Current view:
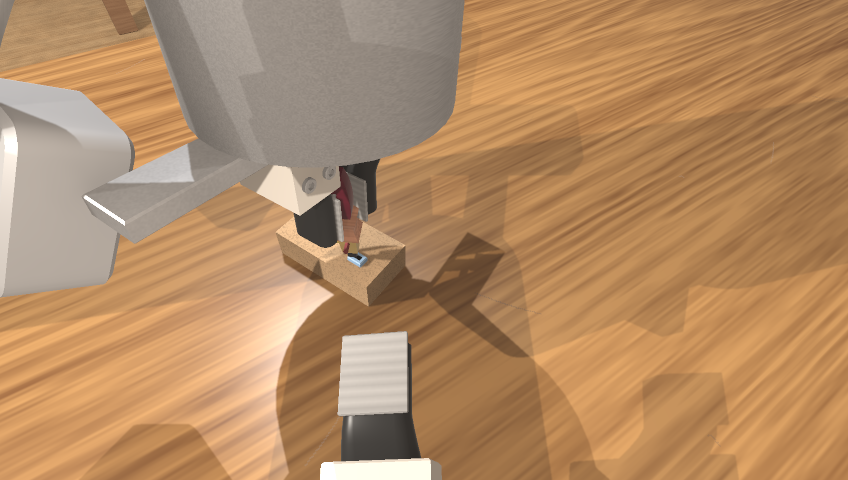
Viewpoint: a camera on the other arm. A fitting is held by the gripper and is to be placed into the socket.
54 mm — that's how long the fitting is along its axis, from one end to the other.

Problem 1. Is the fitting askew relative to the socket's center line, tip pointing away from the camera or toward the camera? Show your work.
If it were straight, the fitting would be seen about 39° from end-on
It's seen about 30° from end-on
Its tail end leans 39 - 30 = 9° toward the camera, so its tip points away from the camera
Answer: Away

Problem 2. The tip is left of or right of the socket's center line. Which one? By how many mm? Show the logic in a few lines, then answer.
Tip at (352, 255), socket at (357, 256)
Gap along the axis ≈ 0.3 mm
Pushed straight in, it lands at (352, 255)
Its miss has a component of 4.1 px left
Scale that way ≈ 2.45 px/mm
Offset = 4.1 / 2.45 = 1.7 mm
Answer: 1.7 mm left

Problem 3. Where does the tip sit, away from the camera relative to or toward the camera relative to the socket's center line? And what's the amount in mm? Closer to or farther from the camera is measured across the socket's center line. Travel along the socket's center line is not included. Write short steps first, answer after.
Tip at (352, 255), socket at (357, 256)
Gap along the axis ≈ 0.3 mm
Pushed straight in, it lands at (352, 255)
Its miss has a component of 1.5 px away from the camera
Scale that way ≈ 1.9 px/mm
Offset = 1.5 / 1.9 = 0.8 mm
Answer: 0.8 mm away
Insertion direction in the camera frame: [-0.03, 0.64, 0.77]
